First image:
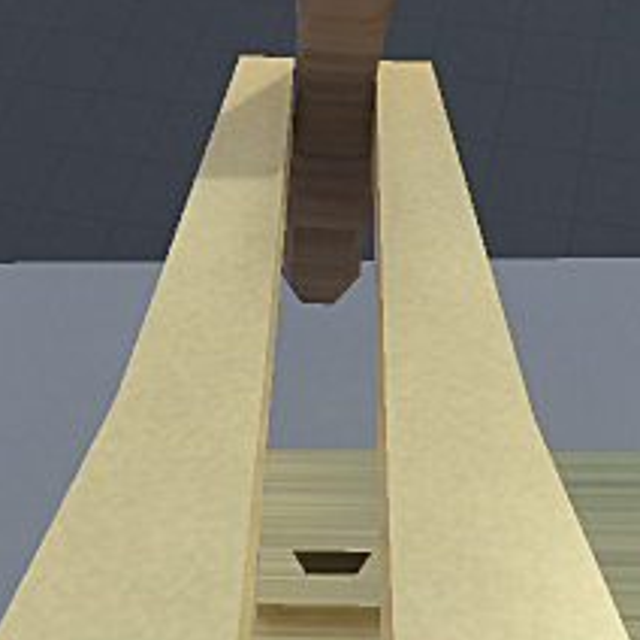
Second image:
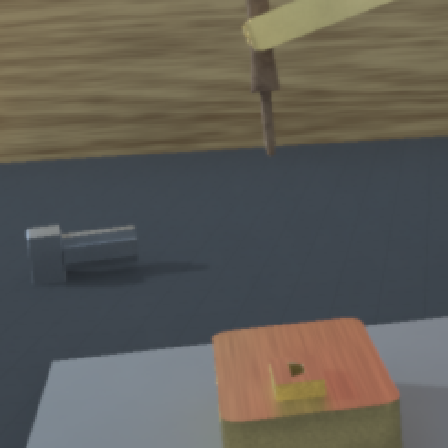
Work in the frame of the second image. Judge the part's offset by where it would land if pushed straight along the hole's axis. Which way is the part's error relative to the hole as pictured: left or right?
Left

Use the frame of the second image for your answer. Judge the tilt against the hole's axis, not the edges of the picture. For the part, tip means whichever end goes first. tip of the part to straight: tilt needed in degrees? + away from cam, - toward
+6.9°

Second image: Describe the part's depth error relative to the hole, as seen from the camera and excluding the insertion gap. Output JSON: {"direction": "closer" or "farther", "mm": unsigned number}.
{"direction": "farther", "mm": 1.6}

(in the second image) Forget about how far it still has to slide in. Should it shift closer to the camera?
Yes
